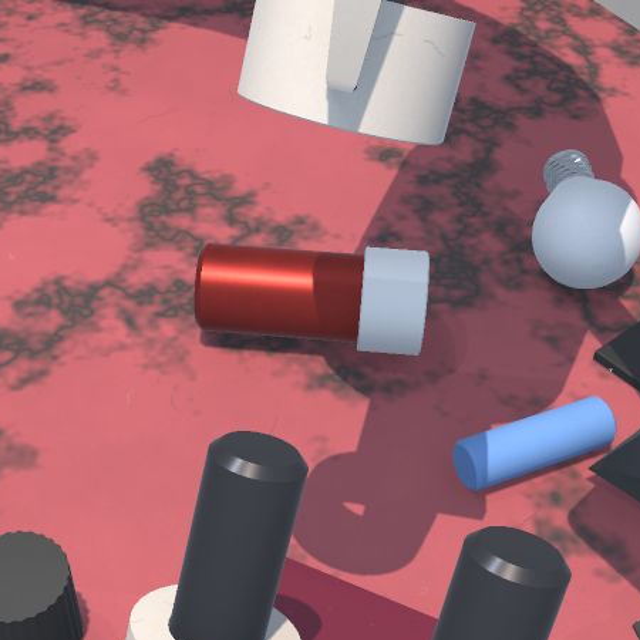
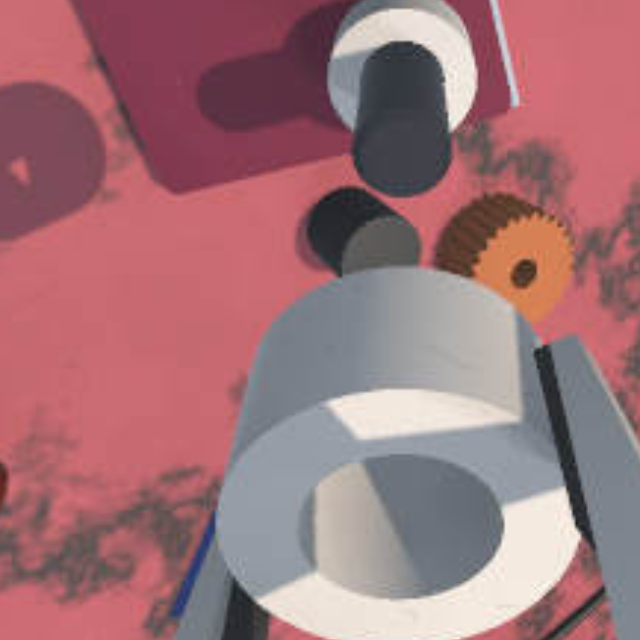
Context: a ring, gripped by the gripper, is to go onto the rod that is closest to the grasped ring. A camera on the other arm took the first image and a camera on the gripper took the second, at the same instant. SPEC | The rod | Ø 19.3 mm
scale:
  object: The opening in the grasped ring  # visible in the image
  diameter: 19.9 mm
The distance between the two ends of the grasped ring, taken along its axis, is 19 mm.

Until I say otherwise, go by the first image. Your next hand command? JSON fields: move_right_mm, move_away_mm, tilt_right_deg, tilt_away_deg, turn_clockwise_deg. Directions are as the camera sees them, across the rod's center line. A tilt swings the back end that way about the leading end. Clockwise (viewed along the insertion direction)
{"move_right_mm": 0.0, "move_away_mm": 0.0, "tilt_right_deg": 0, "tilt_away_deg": 0, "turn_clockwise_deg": 0}
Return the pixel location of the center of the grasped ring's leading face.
(340, 117)
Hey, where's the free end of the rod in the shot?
(260, 448)
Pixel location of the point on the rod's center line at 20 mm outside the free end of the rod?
(284, 348)
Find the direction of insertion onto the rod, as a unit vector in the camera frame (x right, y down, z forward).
[-0.22, 0.90, 0.37]
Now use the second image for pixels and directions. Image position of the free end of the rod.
(402, 158)
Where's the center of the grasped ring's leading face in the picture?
(400, 390)
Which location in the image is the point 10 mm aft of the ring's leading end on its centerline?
(400, 456)
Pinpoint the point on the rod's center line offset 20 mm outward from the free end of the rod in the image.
(401, 212)
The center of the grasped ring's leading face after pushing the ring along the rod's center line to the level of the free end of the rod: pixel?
(402, 158)
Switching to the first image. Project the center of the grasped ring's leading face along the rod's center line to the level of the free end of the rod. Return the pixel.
(260, 448)
